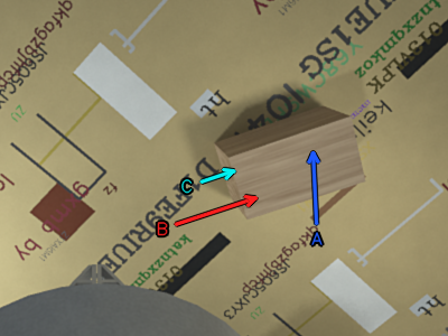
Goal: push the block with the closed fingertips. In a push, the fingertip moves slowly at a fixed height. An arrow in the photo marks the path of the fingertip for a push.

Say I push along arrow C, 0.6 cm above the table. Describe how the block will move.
It slides along with almost no turn.
